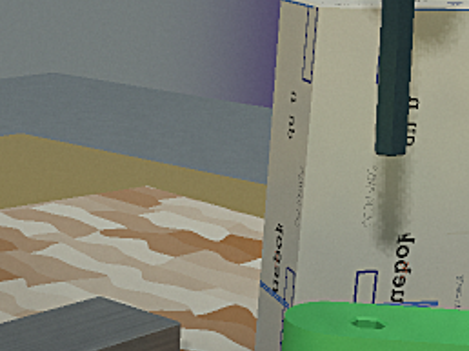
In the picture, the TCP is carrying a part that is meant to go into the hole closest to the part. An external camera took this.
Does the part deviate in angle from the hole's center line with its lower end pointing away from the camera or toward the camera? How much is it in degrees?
Away, 1°
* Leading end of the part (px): (390, 153)
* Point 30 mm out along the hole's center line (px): (385, 161)
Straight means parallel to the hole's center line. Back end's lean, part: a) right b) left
b
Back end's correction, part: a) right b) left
a
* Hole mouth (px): (368, 322)
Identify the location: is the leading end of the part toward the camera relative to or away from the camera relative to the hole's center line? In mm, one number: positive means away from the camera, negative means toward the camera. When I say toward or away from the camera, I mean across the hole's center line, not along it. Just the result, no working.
1
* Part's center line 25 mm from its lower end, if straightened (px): (406, 7)
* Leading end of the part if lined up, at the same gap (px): (386, 154)
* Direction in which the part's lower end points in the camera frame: [0.03, 0.93, 0.37]
